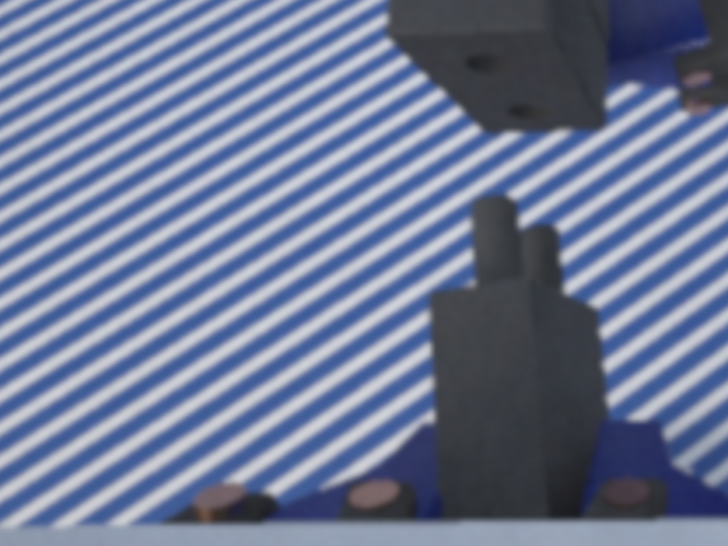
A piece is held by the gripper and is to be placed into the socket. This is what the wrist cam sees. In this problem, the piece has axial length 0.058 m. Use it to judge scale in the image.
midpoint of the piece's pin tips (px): (517, 214)
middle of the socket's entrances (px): (511, 90)
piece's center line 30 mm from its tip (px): (537, 451)
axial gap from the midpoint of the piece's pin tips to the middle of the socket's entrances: 16 mm
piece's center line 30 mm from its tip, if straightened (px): (506, 453)
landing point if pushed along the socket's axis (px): (522, 102)
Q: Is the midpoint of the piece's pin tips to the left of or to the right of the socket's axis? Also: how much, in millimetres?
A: right, 2 mm
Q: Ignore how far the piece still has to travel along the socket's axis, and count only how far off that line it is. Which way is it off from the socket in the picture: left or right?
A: Right
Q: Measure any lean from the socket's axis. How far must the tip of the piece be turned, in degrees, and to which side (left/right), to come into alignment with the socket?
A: 7 degrees, right
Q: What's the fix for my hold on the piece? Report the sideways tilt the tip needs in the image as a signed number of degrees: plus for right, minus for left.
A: 7°
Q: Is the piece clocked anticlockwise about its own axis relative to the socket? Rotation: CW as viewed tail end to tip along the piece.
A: yes
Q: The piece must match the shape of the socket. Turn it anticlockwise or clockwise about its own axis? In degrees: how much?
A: clockwise, 4 degrees
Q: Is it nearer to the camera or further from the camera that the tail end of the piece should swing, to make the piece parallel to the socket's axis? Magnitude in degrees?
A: further, 3 degrees
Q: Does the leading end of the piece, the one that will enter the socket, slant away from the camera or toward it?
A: away
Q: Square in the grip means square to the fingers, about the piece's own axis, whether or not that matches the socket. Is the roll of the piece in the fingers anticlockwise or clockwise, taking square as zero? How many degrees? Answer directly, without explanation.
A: anticlockwise, 7 degrees
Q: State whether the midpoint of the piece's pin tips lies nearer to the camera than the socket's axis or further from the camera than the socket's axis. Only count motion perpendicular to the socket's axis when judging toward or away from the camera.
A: further
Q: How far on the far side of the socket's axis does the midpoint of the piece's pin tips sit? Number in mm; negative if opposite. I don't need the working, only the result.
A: 5
